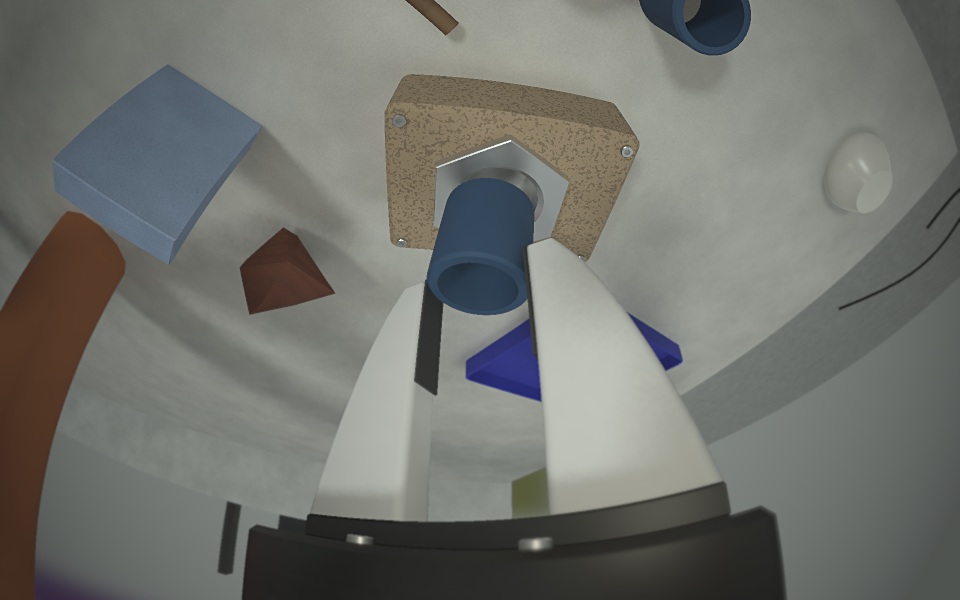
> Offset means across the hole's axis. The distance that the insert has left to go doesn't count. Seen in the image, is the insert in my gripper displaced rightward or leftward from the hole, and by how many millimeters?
Leftward, 3 mm
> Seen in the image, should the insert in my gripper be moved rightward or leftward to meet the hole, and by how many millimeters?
Rightward, 3 mm
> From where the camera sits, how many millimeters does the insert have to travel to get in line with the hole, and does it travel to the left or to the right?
3 mm, to the right
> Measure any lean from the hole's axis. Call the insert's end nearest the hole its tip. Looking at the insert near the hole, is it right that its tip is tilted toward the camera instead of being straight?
Yes
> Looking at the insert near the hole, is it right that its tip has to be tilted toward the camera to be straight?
No
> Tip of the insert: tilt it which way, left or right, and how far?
7.0° to the left
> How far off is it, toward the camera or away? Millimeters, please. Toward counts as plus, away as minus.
+7 mm
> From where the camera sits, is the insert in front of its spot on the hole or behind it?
in front
